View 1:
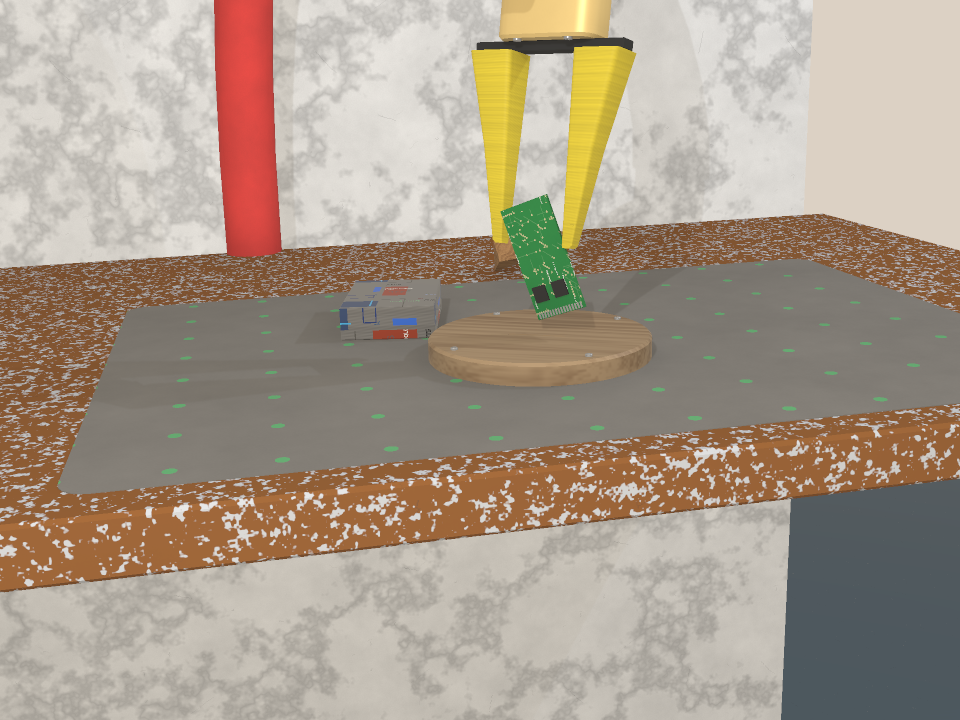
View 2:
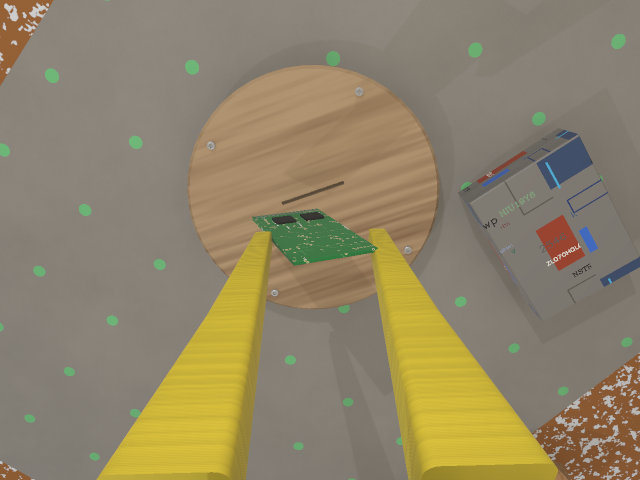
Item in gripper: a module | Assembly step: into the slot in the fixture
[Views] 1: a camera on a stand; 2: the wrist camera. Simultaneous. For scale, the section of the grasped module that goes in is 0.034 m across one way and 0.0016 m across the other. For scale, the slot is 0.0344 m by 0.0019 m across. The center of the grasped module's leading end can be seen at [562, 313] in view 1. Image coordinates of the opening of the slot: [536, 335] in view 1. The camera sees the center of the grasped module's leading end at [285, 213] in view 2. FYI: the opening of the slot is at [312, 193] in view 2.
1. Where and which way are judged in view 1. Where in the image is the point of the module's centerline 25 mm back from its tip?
[548, 273]
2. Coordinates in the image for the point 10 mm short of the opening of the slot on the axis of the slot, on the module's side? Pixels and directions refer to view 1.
[536, 318]
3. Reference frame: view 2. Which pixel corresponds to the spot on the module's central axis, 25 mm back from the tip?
[300, 226]
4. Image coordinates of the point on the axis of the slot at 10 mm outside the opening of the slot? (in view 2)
[312, 198]
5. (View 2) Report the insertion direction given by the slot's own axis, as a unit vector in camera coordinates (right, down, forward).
[-0.01, -0.36, 0.93]
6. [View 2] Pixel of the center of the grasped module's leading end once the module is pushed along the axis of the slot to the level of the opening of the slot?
[286, 206]
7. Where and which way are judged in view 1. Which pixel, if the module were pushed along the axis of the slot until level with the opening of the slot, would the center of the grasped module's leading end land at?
[562, 335]
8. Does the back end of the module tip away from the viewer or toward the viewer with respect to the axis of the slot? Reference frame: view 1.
Away
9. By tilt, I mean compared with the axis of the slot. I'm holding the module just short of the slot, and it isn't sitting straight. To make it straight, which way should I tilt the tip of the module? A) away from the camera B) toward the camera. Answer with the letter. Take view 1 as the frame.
A
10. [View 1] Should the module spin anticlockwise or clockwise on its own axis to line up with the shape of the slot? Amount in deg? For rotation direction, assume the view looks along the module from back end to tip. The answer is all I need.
Anticlockwise, 18°
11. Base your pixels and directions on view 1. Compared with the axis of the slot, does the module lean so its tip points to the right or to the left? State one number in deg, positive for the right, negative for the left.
18
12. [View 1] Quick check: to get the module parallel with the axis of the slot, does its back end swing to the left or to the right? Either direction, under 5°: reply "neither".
Right
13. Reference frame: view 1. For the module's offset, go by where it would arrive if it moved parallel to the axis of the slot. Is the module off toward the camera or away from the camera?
toward the camera
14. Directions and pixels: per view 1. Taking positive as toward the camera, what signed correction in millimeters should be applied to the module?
-1.4 mm
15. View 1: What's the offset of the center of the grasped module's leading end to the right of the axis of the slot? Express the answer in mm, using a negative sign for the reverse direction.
15.3
